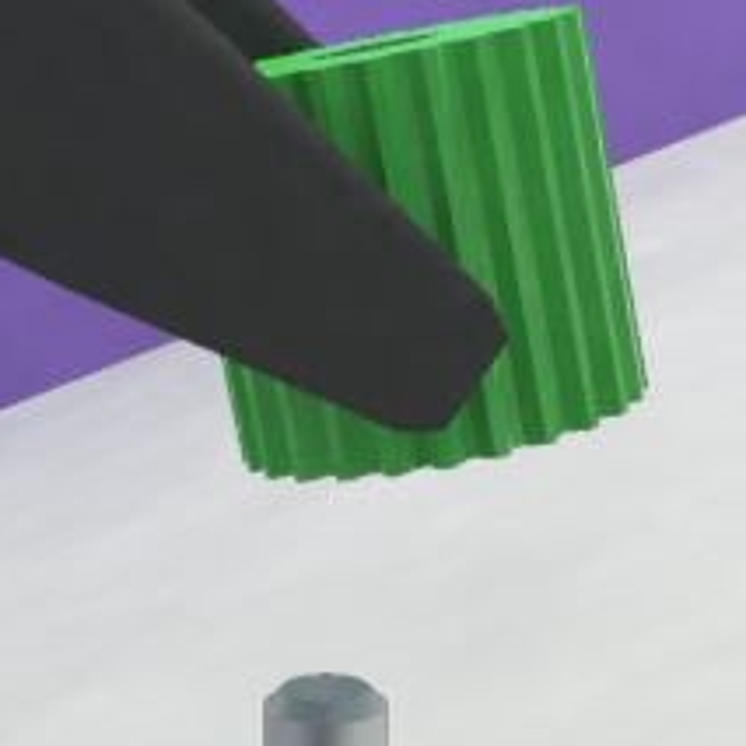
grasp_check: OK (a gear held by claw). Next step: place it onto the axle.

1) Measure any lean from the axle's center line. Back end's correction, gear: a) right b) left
a
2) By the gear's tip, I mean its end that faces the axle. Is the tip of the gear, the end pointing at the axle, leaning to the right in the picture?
Yes
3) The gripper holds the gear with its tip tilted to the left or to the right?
The tip is tilted to the right.
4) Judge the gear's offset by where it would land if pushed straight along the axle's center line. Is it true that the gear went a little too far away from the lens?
Yes
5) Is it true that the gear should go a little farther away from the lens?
No
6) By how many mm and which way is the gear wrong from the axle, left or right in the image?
6 mm right
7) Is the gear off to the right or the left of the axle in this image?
The right
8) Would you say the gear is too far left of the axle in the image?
No
